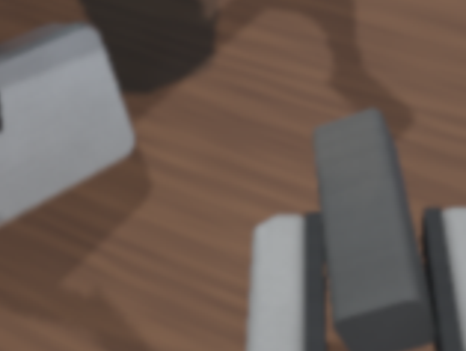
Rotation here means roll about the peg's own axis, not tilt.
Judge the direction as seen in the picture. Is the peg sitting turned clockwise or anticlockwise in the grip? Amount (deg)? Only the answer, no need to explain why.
19° anticlockwise
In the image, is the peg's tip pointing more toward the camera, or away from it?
away
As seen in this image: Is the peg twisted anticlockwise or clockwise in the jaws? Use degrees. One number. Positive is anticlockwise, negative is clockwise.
19
